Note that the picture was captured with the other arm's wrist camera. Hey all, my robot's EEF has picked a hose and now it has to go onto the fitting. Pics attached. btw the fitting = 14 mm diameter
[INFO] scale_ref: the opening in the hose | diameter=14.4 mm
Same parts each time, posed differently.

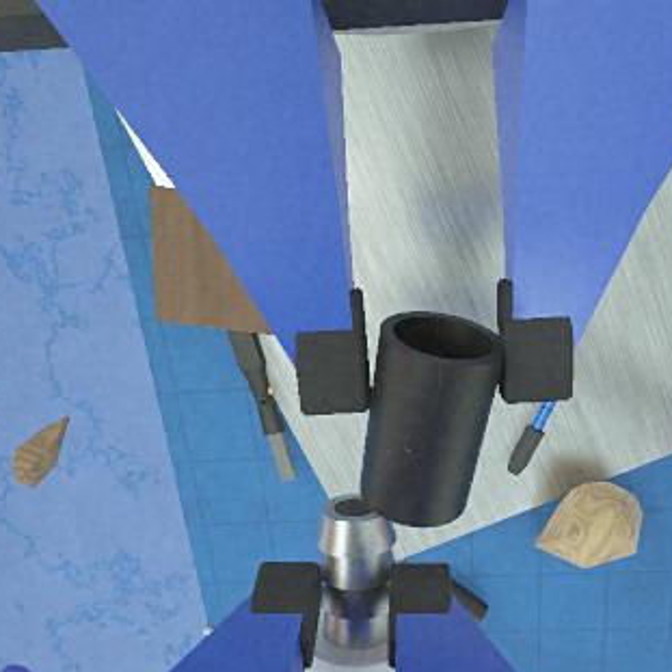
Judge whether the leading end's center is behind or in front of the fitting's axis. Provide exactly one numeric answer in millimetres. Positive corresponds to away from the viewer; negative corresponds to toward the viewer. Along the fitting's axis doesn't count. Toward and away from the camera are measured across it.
0.0

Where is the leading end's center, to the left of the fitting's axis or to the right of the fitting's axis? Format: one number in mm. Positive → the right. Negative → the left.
9.7

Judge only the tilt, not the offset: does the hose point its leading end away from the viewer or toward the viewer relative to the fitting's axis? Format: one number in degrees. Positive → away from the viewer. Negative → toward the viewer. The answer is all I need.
11.2

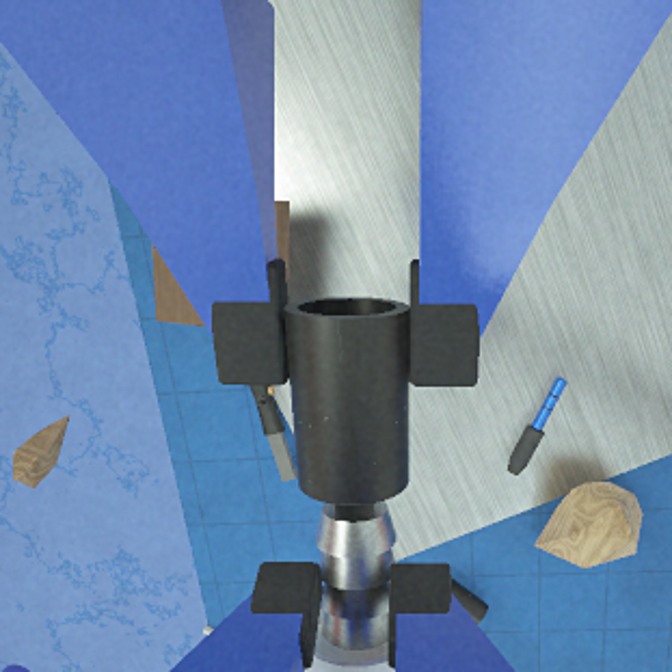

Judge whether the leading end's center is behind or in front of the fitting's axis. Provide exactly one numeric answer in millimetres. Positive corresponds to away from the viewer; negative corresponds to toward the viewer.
0.0

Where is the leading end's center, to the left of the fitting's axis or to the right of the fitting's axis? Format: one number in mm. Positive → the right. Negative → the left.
0.0

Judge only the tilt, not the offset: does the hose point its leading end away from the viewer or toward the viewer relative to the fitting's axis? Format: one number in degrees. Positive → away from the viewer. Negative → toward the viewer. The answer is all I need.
0.0

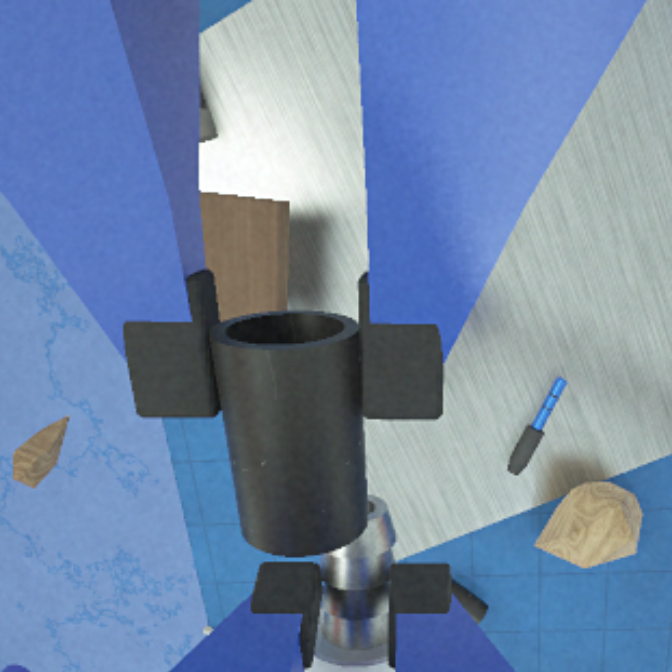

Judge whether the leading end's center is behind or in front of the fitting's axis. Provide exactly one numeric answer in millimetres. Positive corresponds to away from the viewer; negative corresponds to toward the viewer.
-14.2

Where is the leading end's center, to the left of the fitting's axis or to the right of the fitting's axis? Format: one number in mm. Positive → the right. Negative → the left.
-7.6

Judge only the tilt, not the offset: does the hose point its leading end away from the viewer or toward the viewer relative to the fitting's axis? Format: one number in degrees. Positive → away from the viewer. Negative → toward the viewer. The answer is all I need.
3.5

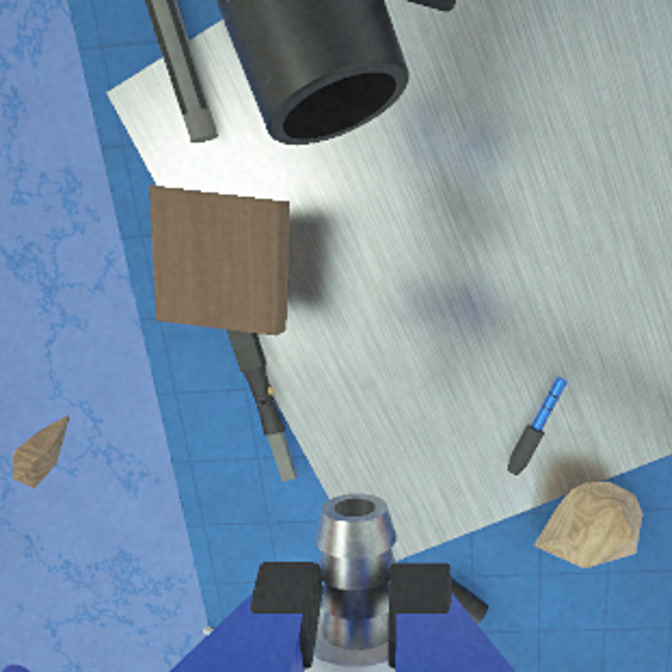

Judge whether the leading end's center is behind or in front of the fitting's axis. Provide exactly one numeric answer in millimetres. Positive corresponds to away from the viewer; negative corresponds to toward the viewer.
-7.4

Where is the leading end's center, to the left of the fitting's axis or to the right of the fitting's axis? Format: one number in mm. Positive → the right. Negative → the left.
0.0

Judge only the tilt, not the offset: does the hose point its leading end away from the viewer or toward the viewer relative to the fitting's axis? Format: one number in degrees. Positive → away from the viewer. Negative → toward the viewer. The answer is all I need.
-16.3

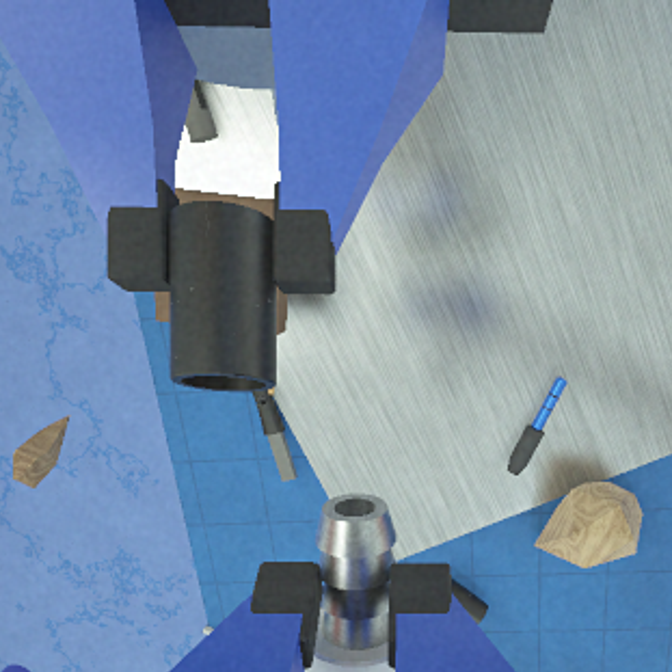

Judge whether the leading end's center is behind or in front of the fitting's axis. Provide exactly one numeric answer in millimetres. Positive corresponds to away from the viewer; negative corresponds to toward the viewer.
19.6

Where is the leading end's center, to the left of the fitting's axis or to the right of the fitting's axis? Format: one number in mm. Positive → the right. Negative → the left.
-20.1

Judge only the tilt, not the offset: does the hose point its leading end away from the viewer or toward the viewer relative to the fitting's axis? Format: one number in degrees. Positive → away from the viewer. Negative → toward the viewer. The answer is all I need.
-25.4

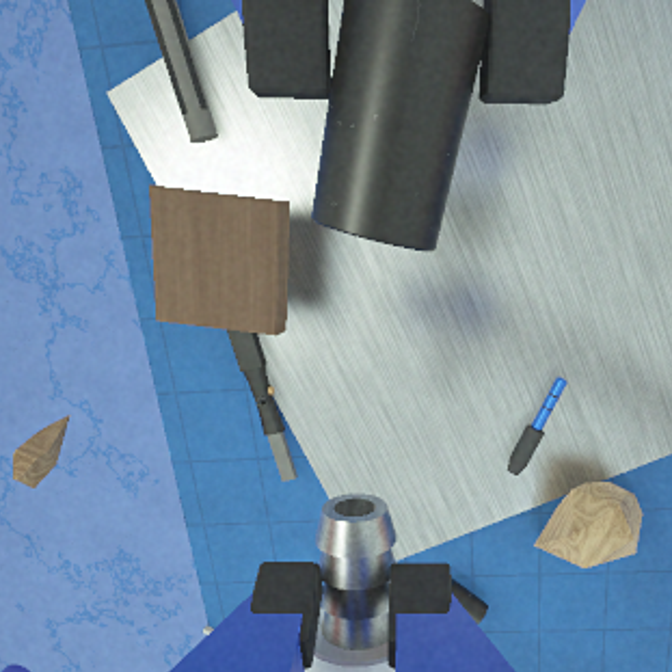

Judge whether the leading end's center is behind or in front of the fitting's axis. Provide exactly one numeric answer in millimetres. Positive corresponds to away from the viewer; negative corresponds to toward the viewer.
2.6

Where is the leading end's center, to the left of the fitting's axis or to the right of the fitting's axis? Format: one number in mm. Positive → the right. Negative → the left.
4.1

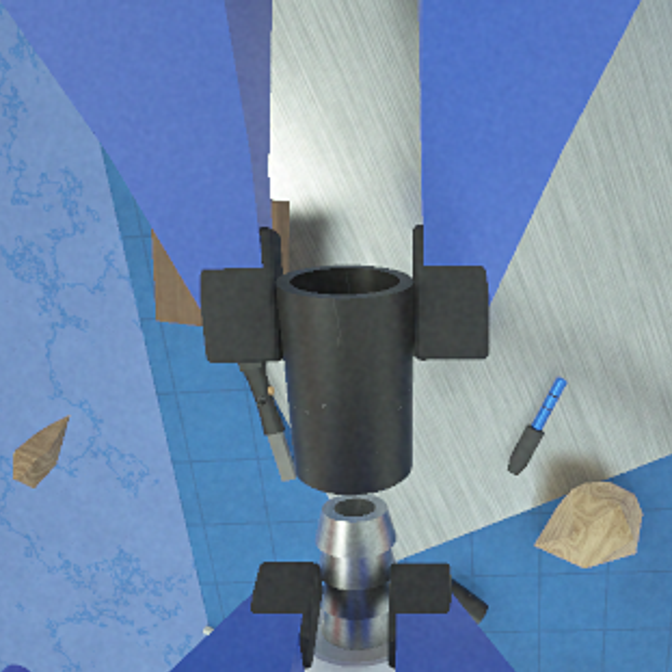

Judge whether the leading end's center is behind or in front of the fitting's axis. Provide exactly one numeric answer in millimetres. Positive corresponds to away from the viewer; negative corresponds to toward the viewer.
-4.7

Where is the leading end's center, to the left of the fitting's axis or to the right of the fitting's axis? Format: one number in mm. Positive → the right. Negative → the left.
0.1

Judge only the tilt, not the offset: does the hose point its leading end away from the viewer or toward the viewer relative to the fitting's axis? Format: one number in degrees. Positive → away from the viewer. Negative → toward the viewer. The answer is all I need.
5.9

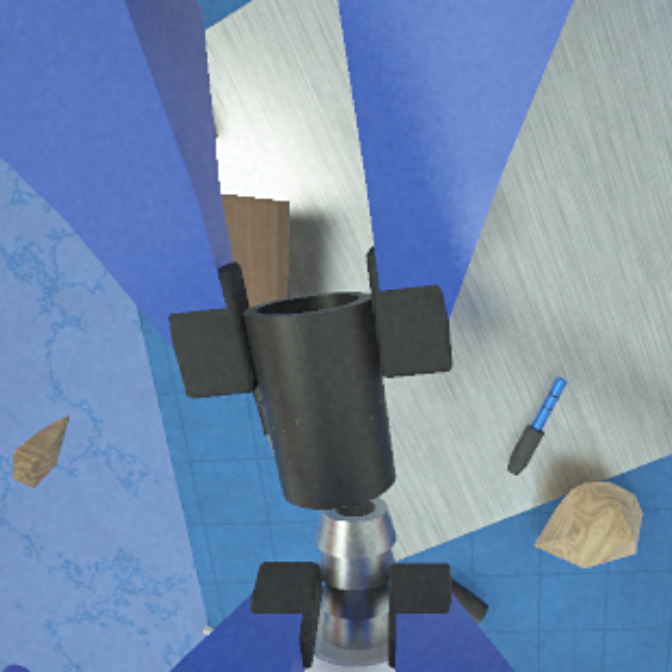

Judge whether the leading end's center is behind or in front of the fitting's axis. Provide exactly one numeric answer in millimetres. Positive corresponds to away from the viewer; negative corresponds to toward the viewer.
-3.3

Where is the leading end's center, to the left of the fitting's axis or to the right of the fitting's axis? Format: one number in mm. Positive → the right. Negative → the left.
-2.3

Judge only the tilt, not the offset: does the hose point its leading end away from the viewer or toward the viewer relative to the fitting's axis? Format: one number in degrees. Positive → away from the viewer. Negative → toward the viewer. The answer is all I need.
-0.8
